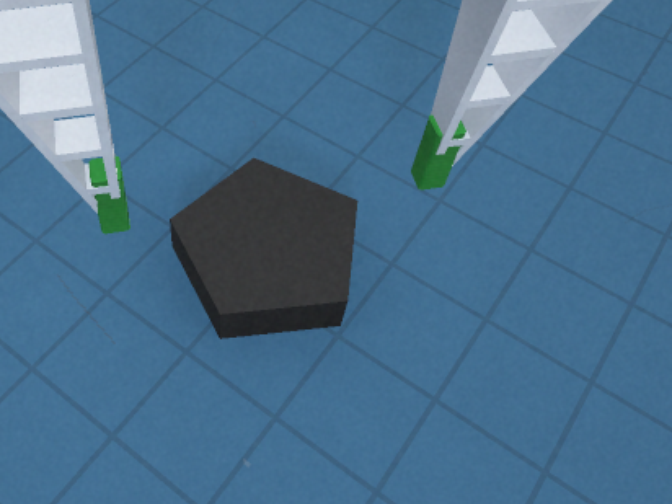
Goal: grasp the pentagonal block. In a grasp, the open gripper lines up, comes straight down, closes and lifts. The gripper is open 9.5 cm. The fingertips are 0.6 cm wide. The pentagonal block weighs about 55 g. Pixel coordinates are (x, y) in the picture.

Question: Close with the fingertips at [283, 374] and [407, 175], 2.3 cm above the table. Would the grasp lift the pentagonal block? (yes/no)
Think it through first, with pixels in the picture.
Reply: Way in: clear.
Between the pads: nothing. They close 0.5 cm short of it.
Answer: no
